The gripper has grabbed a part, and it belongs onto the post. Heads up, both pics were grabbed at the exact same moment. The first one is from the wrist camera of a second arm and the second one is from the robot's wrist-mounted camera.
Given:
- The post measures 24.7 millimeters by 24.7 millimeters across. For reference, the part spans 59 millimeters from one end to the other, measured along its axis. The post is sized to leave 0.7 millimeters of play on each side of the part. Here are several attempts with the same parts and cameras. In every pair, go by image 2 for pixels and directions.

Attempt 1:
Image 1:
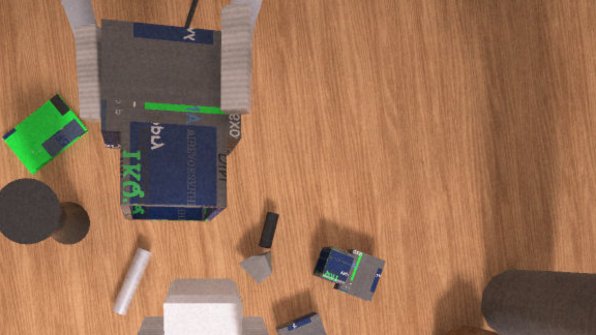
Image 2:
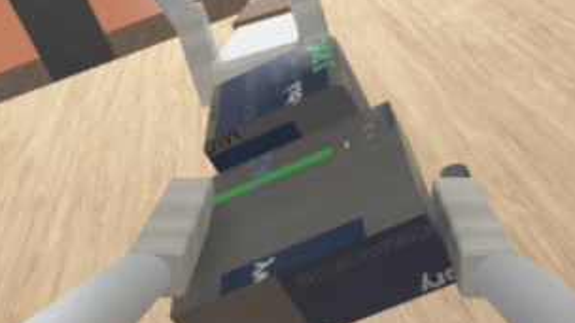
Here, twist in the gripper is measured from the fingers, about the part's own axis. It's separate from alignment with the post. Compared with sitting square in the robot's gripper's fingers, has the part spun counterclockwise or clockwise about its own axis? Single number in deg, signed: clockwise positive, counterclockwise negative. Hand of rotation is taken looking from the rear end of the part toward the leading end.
-25

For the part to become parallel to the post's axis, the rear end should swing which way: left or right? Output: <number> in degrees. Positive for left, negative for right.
7

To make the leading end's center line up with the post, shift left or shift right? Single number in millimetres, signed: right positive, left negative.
-9.3

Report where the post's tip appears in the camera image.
[266, 97]

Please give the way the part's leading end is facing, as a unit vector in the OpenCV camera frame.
[-0.07, -0.44, 0.89]

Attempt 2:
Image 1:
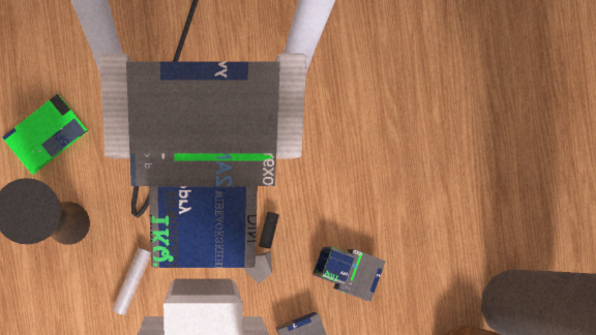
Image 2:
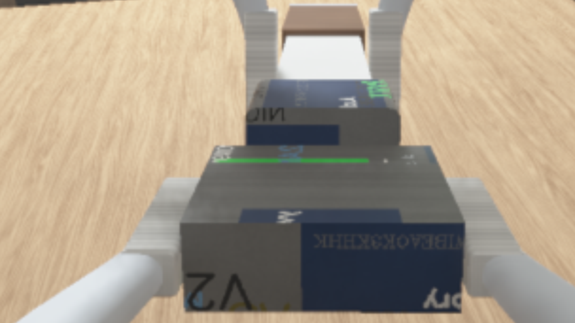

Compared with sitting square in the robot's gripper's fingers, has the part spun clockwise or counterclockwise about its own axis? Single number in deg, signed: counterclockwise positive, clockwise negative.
0

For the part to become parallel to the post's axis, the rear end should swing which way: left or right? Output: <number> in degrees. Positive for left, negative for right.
0

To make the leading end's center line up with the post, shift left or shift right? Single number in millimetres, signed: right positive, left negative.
0.0

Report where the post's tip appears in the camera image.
[323, 129]

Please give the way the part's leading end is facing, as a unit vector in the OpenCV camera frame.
[0.00, -0.23, 0.97]
